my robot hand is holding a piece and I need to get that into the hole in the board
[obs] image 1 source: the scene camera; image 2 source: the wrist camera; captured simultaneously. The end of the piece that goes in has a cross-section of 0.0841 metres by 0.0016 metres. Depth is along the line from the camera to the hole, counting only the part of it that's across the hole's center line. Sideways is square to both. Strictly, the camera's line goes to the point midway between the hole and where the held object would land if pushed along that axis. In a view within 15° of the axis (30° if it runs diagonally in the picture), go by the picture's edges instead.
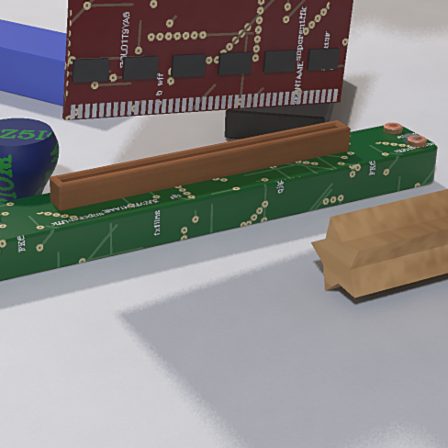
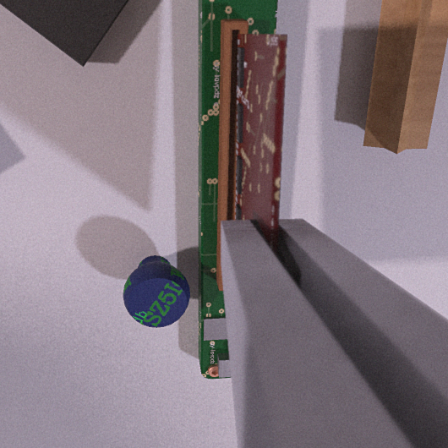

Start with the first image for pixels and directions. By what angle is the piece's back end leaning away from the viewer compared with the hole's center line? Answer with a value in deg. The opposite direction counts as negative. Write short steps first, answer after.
If it were straight, the piece would be seen about 69° from end-on
It's seen about 76° from end-on
Its back end leans 76 - 69 = 7° away from the viewer, so its leading end points toward the viewer
Final answer: 7

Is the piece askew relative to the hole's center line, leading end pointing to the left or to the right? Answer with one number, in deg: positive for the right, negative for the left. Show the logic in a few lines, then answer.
Leading end at (208, 110)
20 mm back along its center line: (214, 35)
If it were straight, that would be at (209, 37)
The difference has a component of 4.9 px to the right
At about 3.86 px/mm, that's 4.9 / 3.86 = 1.3 mm
Its back end leans asin(1.3 / 20) = 4° that way, so its leading end points to the left
Final answer: -4
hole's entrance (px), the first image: (205, 150)
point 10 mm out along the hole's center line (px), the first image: (206, 116)
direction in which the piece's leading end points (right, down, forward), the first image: [-0.06, 0.93, 0.37]
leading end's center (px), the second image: (238, 184)
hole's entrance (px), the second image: (232, 172)
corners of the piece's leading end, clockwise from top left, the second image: (237, 41), (243, 41), (238, 303), (234, 303)
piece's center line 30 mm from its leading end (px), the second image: (251, 214)
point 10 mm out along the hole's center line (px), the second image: (237, 183)
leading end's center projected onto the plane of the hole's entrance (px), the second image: (232, 171)
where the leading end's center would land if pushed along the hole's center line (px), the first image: (207, 150)
